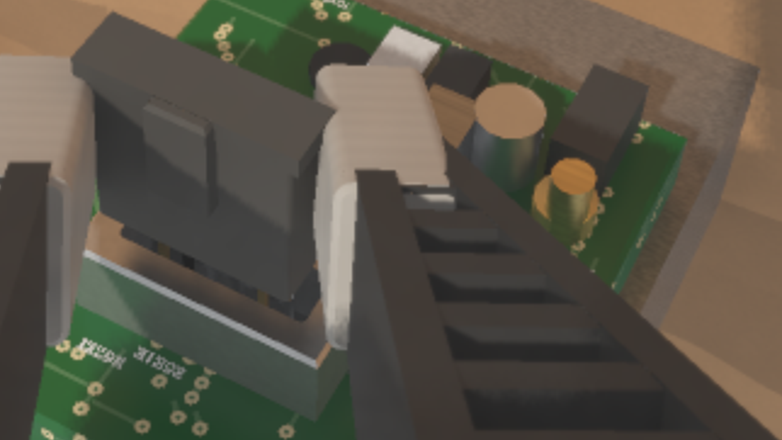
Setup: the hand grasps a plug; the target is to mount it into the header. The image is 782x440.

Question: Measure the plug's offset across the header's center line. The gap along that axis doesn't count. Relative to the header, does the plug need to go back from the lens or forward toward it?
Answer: Back from the lens, 1.7 mm.

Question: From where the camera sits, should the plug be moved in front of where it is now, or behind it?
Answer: behind

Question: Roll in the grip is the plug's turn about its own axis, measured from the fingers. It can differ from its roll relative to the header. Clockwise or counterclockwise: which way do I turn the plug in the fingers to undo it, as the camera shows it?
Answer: counterclockwise

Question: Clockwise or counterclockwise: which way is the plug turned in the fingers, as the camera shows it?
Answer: clockwise

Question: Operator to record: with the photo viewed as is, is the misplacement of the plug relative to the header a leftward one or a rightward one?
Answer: Leftward

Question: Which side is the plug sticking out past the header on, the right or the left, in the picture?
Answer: left
